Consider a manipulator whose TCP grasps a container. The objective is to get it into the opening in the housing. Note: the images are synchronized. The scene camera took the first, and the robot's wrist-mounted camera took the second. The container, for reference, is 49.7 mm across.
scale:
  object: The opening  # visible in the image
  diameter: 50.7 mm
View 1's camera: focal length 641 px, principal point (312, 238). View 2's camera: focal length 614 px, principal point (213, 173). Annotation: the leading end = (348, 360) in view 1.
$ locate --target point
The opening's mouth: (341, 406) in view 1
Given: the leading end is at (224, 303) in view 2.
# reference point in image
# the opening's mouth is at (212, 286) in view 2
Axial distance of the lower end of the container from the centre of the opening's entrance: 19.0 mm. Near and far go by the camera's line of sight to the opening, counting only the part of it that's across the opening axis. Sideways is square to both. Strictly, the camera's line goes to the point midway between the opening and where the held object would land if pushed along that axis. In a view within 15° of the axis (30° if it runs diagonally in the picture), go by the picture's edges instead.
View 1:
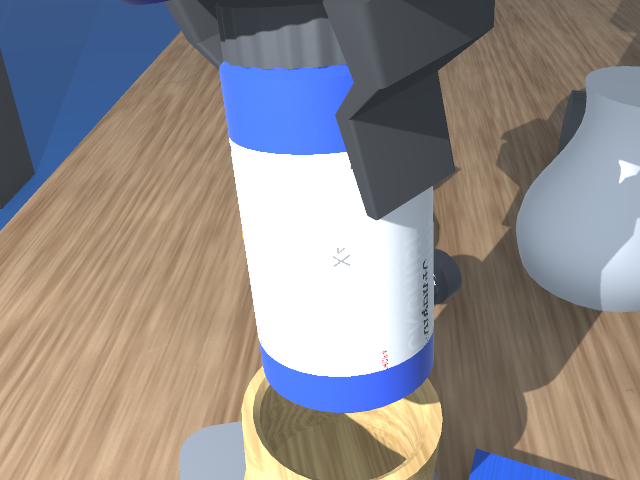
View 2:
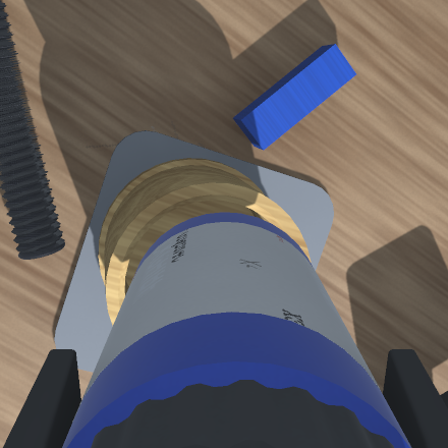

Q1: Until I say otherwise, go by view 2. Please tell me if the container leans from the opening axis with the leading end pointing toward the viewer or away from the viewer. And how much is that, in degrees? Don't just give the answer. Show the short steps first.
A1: Leading end at (224, 303)
50 mm back along its center line: (229, 399)
If it were straight, that would be at (279, 397)
The difference has a component of 22.1 px toward the viewer
At about 4.93 px/mm, that's 22.1 / 4.93 = 4.5 mm
Its rear end leans asin(4.5 / 50) = 5° that way, so its leading end points away from the viewer
Answer: Away, 5°
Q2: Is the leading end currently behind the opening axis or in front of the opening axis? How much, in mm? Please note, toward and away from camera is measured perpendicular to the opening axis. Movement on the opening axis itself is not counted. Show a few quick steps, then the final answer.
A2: View 2: leading end at (224, 303), opening at (212, 286)
View 1: leading end at (348, 360), opening at (341, 406)
Let g be the gap along the axis, d the offset away from view 2's camera, and s the offset to the right in view 2
s ≈ 0.8 mm
In view 2 it looks 5.4 mm out along the axis: 0.36 g + 0.93 d - 0.01 s = 5.4
In view 1 it looks 13.2 mm out along the axis: 0.65 g - 0.67 d - 0.35 s = 13.2
Solving: g = 19.1 mm, d = -1.6 mm
Answer: In front, 1.6 mm
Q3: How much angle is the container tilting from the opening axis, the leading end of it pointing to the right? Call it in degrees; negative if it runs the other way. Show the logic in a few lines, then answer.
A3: Leading end at (224, 303)
50 mm back along its center line: (229, 399)
If it were straight, that would be at (279, 397)
The difference has a component of 44.0 px to the left
At about 5.51 px/mm, that's 44.0 / 5.51 = 8.0 mm
Its rear end leans asin(8.0 / 50) = 9° that way, so its leading end points to the right
Answer: 9
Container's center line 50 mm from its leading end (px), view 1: (335, 203)
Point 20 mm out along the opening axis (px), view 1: (343, 360)
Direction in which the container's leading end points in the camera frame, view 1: [0.09, 0.90, 0.42]
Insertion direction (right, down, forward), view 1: [0.00, 0.82, 0.57]
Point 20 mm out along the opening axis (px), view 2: (225, 310)
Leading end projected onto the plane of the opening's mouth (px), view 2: (211, 280)
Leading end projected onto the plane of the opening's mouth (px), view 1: (346, 404)
